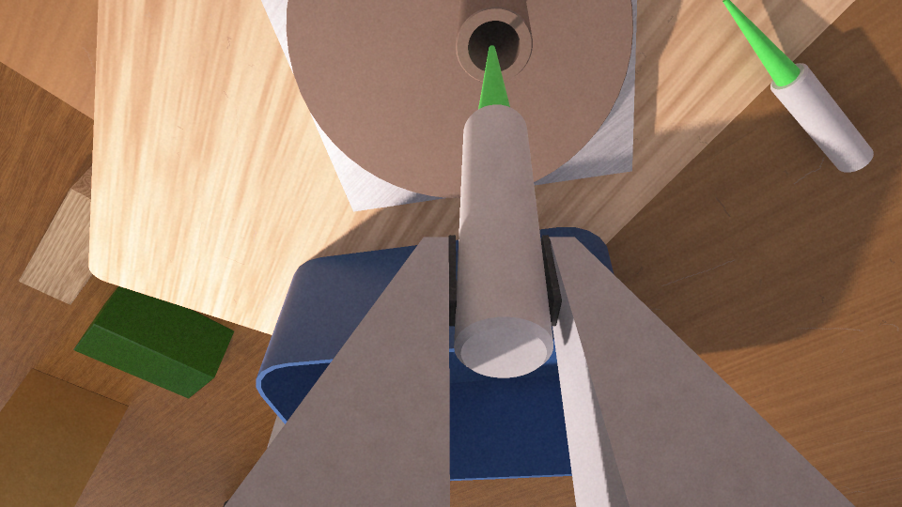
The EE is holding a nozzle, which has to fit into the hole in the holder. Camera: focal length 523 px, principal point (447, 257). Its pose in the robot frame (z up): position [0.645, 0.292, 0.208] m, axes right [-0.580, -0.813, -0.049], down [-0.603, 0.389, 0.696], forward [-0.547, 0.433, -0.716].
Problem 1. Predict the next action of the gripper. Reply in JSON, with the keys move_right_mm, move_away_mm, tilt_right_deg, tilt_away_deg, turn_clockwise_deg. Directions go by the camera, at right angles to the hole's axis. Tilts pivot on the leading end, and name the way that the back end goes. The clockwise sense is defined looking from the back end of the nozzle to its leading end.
{"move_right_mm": 0.6, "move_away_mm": 0.5, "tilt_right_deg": 0, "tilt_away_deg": 0, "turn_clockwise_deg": 0}

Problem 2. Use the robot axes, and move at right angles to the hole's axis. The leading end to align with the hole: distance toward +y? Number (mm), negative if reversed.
-0.3

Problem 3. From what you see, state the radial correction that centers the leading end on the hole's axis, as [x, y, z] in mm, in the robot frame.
[-0.7, -0.3, 0.0]

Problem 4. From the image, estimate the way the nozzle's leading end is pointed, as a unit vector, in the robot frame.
[0.00, 0.00, -1.00]

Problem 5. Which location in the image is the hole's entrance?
(494, 47)

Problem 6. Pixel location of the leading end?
(492, 48)

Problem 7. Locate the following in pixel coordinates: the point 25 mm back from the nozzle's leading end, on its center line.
(493, 90)

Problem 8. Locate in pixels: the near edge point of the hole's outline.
(493, 20)

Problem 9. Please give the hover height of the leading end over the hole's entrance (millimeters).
1.7 mm

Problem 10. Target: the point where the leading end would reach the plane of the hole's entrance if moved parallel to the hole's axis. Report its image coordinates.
(491, 45)

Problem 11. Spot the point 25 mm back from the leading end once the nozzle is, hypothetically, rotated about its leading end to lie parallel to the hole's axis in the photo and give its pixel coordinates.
(493, 90)

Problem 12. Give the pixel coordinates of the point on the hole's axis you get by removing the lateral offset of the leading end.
(494, 50)
